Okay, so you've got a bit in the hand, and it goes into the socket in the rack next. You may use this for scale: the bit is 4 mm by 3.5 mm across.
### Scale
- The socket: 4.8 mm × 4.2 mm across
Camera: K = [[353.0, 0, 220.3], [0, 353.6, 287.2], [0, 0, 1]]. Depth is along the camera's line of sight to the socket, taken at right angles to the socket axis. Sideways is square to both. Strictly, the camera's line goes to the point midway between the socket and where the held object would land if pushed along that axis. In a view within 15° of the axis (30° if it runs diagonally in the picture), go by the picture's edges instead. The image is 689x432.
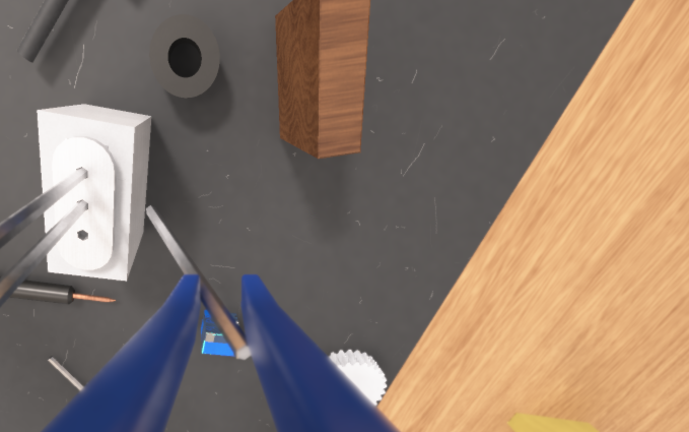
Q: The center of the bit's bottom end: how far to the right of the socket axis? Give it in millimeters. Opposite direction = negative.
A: 16.9

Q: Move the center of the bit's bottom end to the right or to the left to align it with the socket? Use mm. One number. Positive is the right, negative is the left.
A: -16.9

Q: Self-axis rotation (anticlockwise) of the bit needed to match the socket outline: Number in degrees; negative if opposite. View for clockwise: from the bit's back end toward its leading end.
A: -9.8

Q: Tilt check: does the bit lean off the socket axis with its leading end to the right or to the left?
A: Left

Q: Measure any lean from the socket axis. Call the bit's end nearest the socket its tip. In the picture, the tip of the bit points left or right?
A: left

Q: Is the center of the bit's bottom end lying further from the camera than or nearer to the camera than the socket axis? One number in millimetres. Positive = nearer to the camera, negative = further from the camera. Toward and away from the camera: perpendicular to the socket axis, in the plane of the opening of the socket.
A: 25.2

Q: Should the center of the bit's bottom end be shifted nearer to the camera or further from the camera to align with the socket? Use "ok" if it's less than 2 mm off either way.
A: Further
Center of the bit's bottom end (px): (151, 210)
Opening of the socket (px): (82, 235)
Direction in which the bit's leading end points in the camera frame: [-0.38, -0.51, 0.77]
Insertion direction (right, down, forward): [-0.07, -0.49, 0.87]
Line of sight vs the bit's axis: 23.5°
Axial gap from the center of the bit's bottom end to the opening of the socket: 5.4 mm
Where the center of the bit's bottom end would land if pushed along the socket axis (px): (152, 206)
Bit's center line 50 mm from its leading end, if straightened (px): (130, 270)
